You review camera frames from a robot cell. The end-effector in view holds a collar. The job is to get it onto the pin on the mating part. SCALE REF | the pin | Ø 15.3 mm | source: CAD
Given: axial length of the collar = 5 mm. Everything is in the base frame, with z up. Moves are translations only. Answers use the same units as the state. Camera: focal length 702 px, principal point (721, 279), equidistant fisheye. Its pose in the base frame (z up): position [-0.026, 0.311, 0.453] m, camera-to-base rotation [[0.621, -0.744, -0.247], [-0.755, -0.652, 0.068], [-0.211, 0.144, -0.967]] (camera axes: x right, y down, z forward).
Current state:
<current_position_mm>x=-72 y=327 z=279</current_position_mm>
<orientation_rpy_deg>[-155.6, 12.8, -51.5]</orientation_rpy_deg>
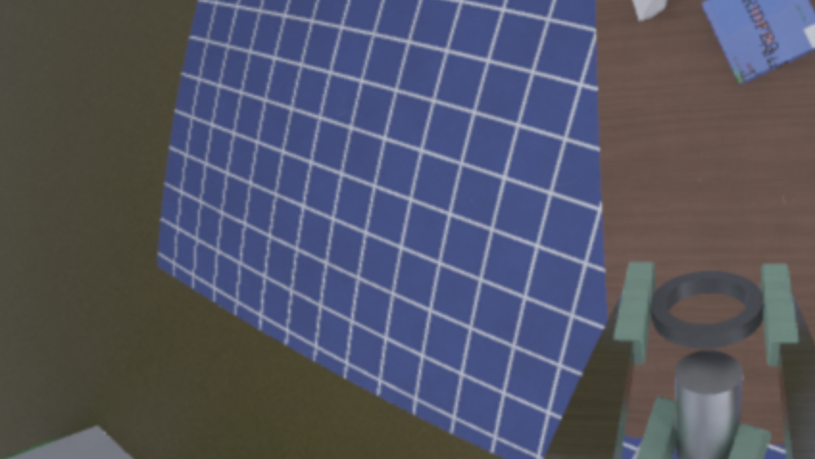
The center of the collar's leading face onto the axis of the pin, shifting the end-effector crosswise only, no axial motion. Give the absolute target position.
x=-76 y=318 z=297
